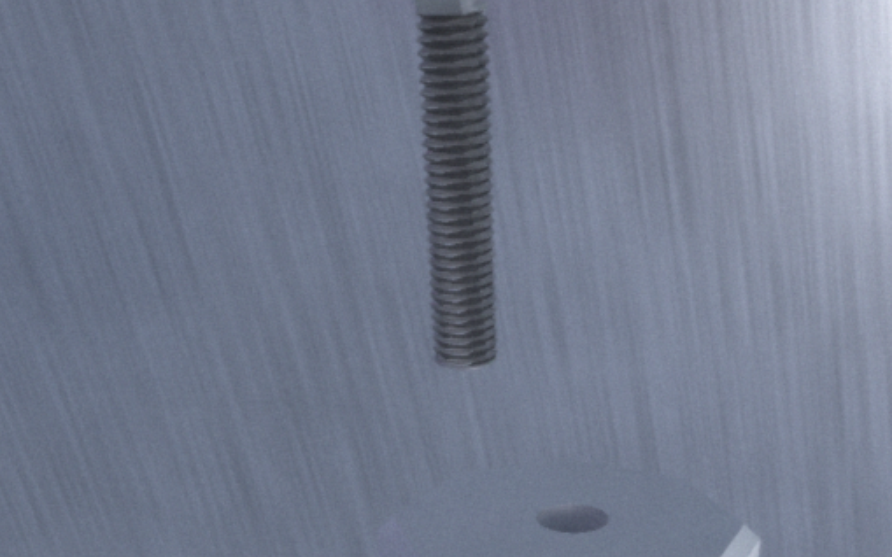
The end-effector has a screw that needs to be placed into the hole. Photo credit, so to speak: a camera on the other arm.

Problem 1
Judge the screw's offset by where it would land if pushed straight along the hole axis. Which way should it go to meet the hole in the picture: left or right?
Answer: Right
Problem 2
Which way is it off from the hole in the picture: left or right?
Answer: Left
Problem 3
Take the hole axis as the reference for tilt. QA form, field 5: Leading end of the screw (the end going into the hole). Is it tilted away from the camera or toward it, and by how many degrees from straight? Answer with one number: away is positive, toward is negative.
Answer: 8°
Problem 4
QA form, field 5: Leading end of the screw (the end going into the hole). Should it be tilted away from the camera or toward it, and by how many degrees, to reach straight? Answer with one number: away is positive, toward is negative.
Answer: -8°
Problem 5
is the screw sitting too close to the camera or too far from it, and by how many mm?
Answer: too far from the camera, 3.5 mm
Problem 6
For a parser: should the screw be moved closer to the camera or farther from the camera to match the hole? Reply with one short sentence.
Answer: It should be moved closer to the camera.
